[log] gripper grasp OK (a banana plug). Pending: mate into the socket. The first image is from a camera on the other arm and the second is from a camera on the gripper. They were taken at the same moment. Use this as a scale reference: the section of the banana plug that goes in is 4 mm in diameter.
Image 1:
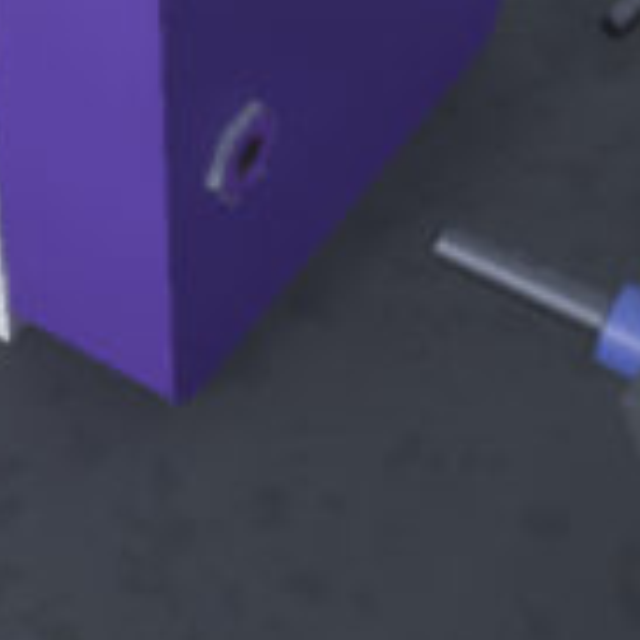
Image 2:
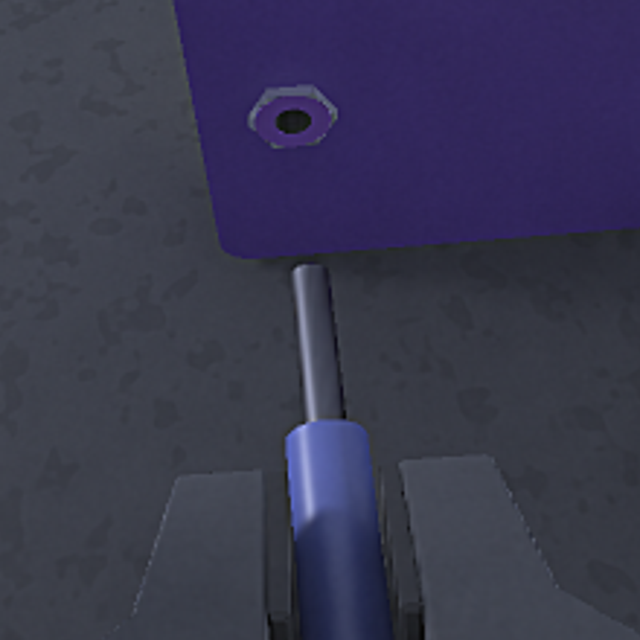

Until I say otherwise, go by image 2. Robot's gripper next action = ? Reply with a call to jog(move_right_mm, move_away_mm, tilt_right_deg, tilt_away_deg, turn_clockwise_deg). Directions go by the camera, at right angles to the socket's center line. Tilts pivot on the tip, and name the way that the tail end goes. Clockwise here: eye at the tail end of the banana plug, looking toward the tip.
jog(-0.5, 0.7, -1, 0, 0)

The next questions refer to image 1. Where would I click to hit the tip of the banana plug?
[438, 239]

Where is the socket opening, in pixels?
[248, 155]

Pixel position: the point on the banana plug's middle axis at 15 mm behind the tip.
[584, 307]

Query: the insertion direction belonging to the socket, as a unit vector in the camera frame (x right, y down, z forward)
[-0.86, -0.34, 0.37]

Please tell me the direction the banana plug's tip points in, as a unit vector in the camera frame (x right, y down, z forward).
[-0.87, -0.34, 0.36]

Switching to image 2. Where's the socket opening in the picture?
[293, 121]

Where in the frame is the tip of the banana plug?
[309, 270]

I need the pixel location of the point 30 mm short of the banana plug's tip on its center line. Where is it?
[341, 578]

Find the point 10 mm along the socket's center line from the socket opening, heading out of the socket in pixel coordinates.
[298, 189]

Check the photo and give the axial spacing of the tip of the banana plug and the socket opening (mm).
21.0 mm

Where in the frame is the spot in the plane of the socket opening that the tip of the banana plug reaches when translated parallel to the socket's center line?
[296, 117]

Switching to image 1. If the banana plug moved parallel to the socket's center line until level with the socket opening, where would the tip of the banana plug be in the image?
[251, 147]
